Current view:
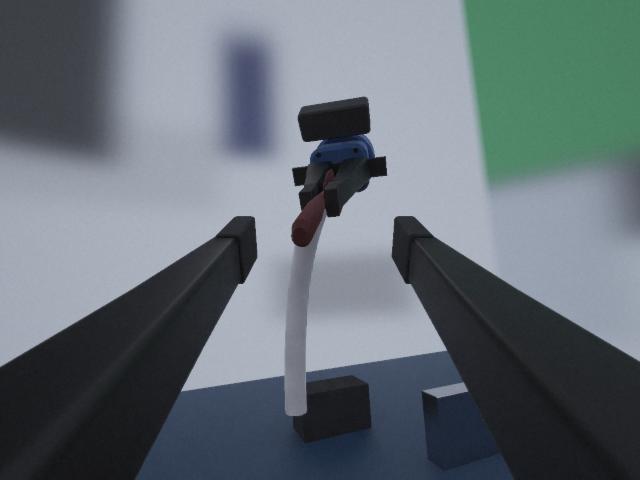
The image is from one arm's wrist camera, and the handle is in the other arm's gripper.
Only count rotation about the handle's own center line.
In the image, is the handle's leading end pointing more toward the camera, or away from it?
toward
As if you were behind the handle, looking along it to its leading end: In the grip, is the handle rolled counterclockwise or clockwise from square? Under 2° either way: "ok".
counterclockwise
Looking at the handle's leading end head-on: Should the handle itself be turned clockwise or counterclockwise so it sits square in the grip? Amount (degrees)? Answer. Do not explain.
counterclockwise, 13°
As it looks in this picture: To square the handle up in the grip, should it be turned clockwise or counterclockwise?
counterclockwise
